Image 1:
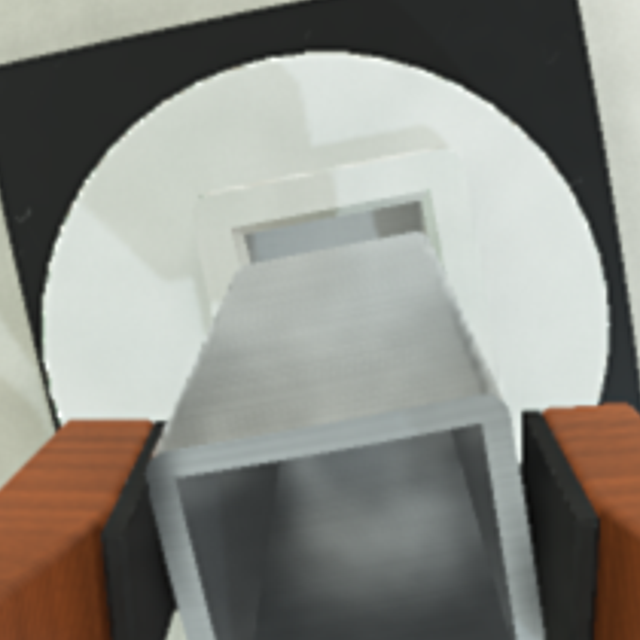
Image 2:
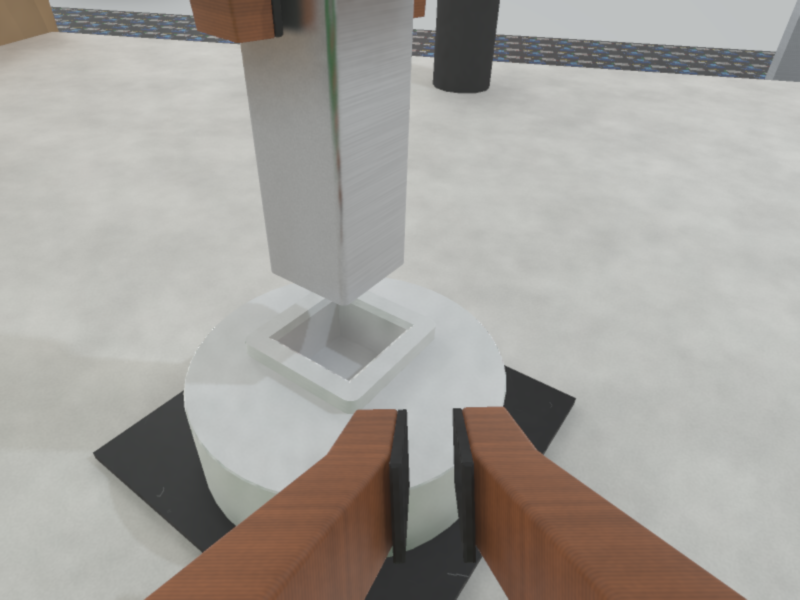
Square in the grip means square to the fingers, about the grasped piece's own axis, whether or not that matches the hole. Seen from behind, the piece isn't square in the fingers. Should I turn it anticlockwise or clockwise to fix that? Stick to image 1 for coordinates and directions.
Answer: clockwise
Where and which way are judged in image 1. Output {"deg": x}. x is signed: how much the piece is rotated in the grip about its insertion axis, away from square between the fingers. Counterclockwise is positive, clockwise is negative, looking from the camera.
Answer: {"deg": 9}
